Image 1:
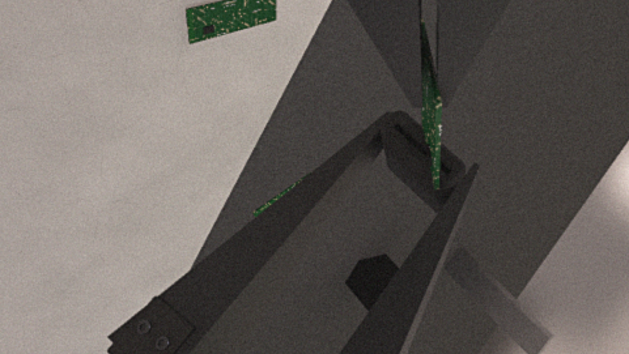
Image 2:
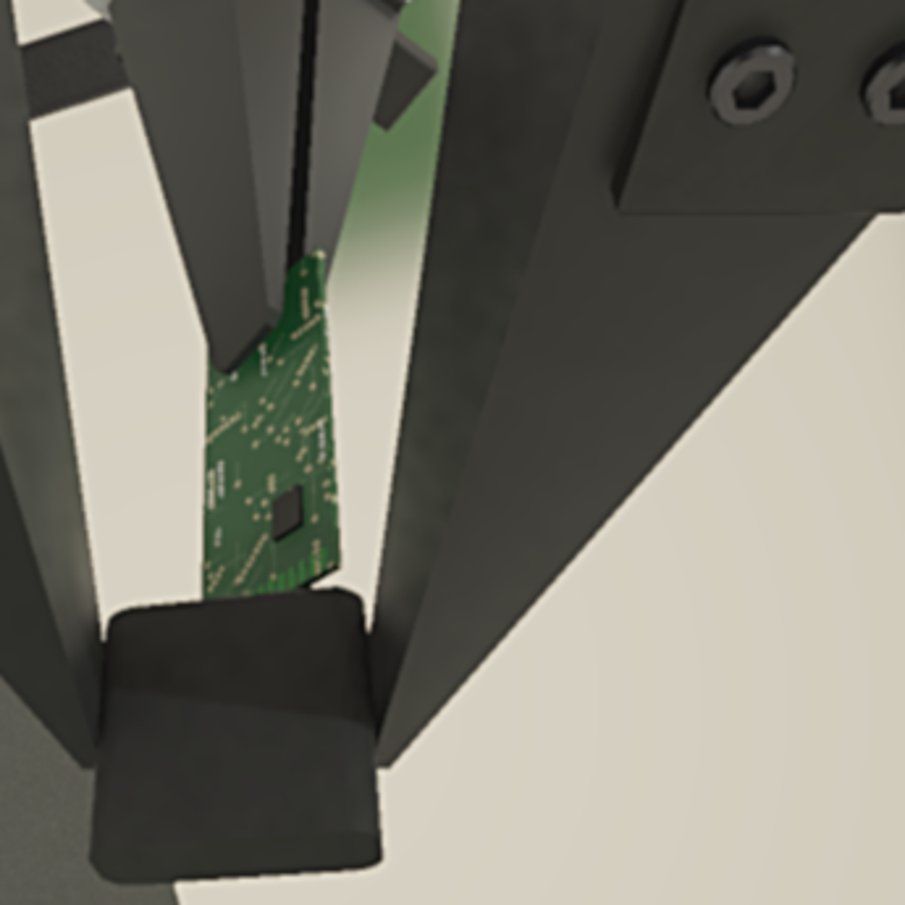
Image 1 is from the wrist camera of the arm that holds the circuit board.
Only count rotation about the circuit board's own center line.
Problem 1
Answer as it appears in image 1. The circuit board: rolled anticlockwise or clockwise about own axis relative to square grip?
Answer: anticlockwise
